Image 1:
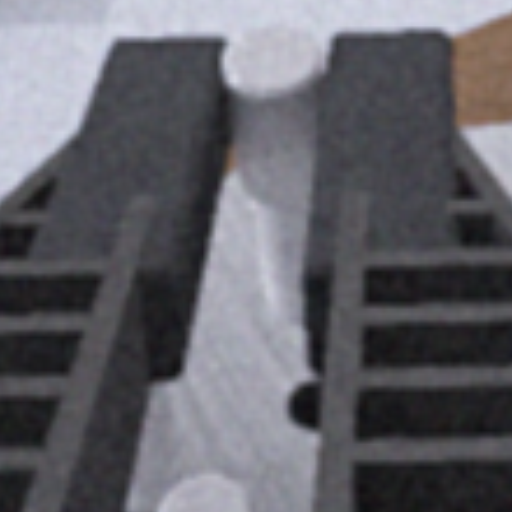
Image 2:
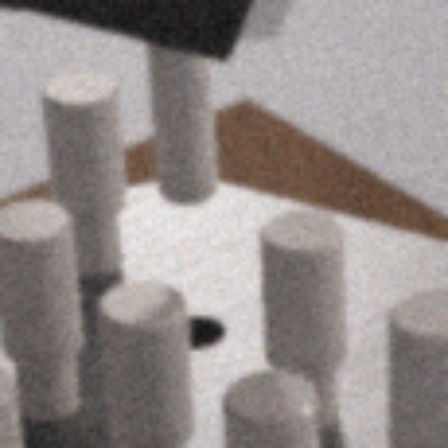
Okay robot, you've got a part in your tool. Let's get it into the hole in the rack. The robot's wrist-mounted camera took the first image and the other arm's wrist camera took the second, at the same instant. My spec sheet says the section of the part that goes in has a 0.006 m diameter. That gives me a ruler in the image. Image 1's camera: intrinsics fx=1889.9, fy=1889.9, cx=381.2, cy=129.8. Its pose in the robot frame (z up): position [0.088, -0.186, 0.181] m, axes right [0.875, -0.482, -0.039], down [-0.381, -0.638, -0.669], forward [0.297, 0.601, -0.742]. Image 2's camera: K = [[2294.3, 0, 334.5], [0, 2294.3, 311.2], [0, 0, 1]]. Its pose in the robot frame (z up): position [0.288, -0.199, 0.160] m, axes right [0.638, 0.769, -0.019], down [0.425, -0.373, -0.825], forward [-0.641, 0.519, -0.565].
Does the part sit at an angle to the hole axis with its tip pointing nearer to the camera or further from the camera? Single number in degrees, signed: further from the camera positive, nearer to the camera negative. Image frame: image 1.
1
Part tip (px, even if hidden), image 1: [299, 303]
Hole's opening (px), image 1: [317, 405]
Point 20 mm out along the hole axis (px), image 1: [303, 281]
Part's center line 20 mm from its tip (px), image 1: [284, 163]
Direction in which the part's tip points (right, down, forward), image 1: [0.03, 0.66, 0.75]
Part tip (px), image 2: [188, 193]
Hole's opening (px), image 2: [196, 332]
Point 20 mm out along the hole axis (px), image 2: [185, 165]
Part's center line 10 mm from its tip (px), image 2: [181, 105]
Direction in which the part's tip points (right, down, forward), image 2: [0.03, 0.82, 0.57]
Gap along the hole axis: 16.5 mm
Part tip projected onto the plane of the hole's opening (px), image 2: [197, 328]
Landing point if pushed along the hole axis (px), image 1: [311, 403]
